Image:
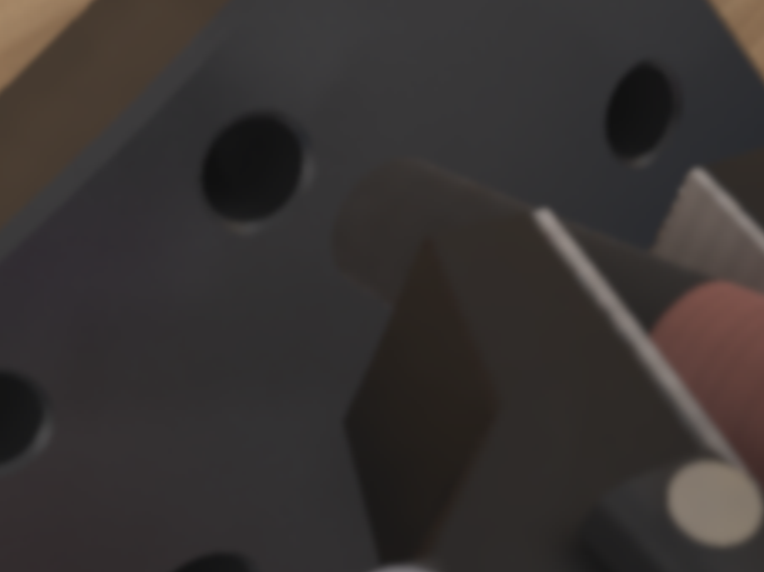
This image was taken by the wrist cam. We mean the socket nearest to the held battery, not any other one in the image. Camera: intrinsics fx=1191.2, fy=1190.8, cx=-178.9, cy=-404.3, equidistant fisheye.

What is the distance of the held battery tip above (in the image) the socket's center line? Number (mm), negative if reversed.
3

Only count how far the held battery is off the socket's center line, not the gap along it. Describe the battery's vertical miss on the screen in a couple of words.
Too far up

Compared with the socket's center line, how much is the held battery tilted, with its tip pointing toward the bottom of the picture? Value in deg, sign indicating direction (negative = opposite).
-4

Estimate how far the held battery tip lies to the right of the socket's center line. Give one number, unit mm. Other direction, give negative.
-3

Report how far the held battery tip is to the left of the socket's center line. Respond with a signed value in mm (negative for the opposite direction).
3

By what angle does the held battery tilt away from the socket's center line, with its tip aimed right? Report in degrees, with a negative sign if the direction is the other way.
-5
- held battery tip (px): x=387, y=222
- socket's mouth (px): x=256, y=171
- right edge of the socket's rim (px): x=307, y=164
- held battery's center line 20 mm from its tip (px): x=557, y=308
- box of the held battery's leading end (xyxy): [331, 158, 440, 283]
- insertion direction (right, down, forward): [-0.05, 0.24, 0.97]
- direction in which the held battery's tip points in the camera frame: [-0.13, 0.16, 0.98]
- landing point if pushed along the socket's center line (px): x=234, y=146
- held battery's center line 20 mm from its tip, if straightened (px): x=540, y=292
